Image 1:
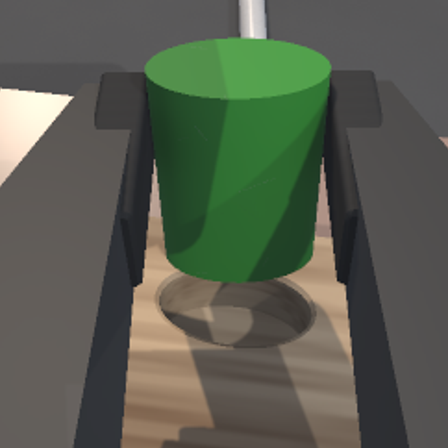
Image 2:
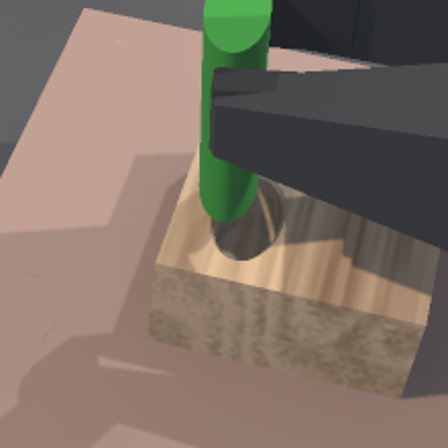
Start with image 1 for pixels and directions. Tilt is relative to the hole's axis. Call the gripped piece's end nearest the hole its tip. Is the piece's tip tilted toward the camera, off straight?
Yes.
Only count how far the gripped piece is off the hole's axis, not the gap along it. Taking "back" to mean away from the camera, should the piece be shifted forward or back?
forward
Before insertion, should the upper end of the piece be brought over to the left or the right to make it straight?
right
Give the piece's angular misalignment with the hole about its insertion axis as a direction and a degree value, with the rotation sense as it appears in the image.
anticlockwise 7 deg
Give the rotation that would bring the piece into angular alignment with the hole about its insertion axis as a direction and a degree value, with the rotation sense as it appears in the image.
clockwise 7 deg
